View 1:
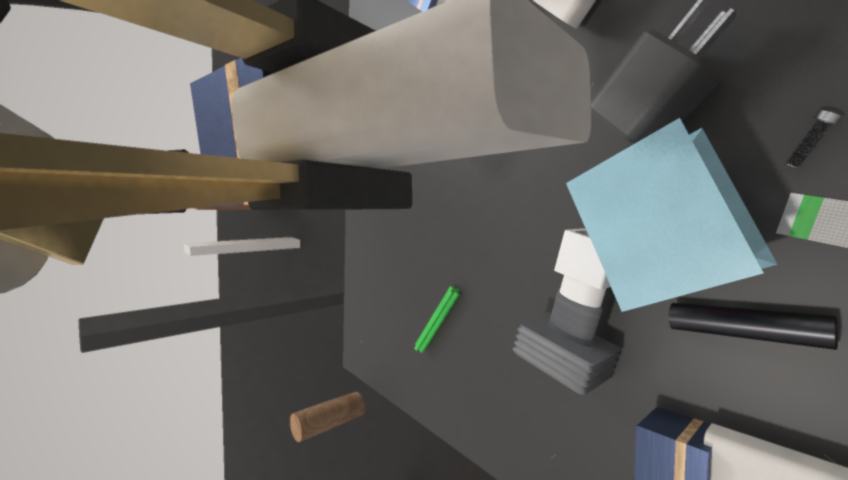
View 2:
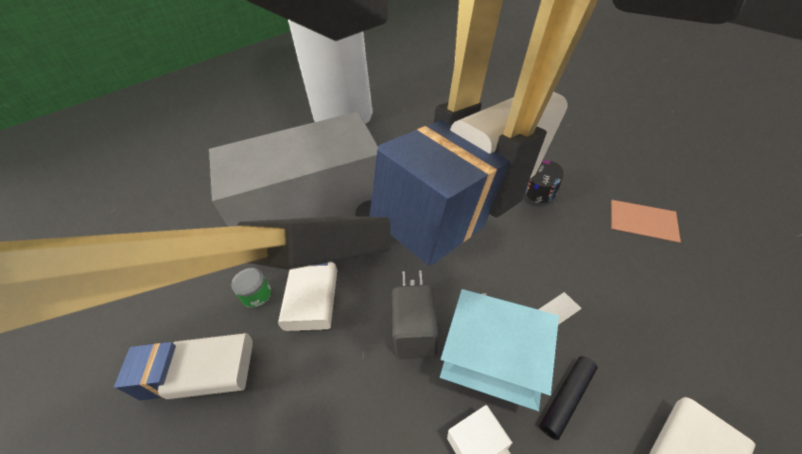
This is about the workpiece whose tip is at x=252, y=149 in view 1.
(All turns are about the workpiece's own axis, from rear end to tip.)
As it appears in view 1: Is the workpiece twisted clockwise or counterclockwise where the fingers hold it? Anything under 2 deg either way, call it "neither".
counterclockwise
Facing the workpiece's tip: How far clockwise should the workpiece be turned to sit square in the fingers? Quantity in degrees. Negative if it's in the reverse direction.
-5
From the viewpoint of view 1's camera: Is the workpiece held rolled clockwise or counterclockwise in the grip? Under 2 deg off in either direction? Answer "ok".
counterclockwise
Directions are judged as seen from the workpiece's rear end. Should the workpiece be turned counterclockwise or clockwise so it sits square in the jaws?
clockwise
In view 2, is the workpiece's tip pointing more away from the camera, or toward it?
toward
